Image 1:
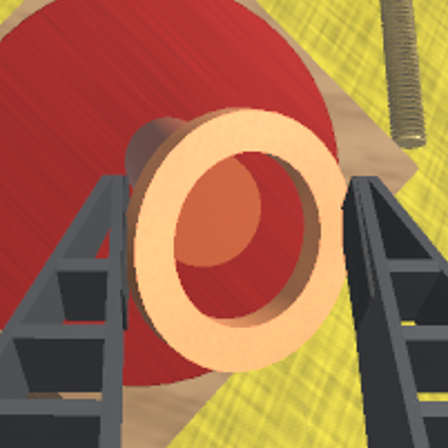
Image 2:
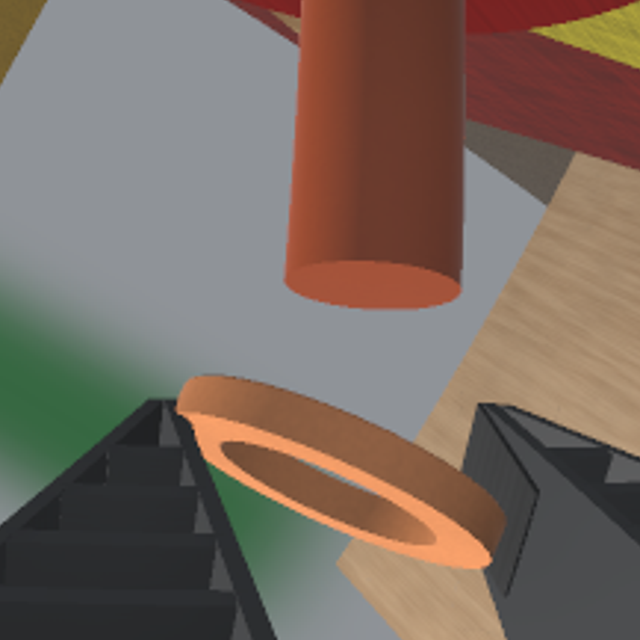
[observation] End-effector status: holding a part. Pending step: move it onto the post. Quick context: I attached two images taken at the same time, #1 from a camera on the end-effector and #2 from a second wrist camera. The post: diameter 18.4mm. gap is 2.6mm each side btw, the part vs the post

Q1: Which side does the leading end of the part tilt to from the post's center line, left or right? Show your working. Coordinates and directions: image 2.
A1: Leading end at x=344, y=457
10 mm back along its center line: x=301, y=549
If it were straight, that would be at x=333, y=559
The difference has a component of 32.3 px left
At about 10.21 px/mm, that's 32.3 / 10.21 = 3.2 mm
Its tail end leans asin(3.2 / 10) = 19° that way, so its leading end points right
Answer: Right
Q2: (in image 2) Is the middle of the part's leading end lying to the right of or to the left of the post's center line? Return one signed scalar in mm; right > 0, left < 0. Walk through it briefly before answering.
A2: Leading end at x=344, y=457, post at x=372, y=287
Gap along the axis ≈ 17.4 mm
Pushed straight on, it lands at x=358, y=285
Its miss has a component of 14.0 px left
Scale that way ≈ 9.71 px/mm
Offset = 14.0 / 9.71 = 1.4 mm
Answer: -1.4
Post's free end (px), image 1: x=204, y=207
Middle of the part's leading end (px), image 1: x=234, y=232
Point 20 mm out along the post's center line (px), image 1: x=227, y=237
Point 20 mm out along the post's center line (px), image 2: x=356, y=485
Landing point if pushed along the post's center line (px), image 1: x=213, y=207
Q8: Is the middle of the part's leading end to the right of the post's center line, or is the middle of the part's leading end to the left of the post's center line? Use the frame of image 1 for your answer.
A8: Right
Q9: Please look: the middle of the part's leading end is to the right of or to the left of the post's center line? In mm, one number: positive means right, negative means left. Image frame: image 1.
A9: 1.5
